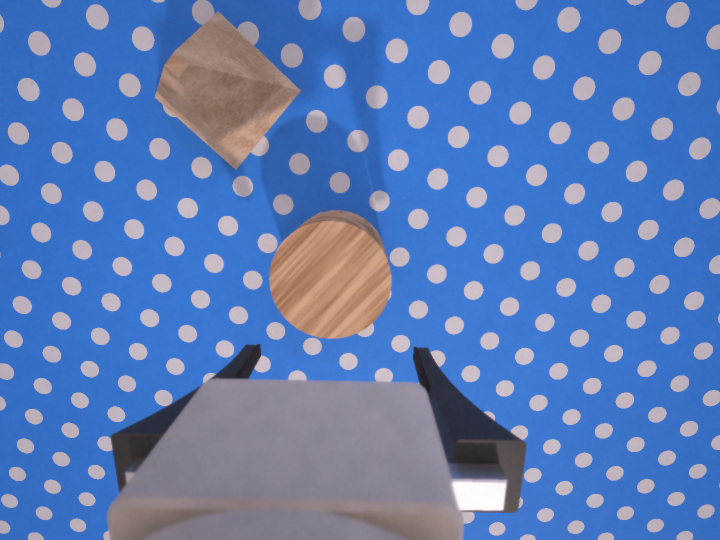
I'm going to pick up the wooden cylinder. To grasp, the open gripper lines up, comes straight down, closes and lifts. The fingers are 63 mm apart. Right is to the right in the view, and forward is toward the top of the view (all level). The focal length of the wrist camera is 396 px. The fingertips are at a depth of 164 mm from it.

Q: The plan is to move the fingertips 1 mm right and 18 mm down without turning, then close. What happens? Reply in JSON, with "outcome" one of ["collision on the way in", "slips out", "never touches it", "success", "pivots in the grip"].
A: {"outcome": "slips out"}
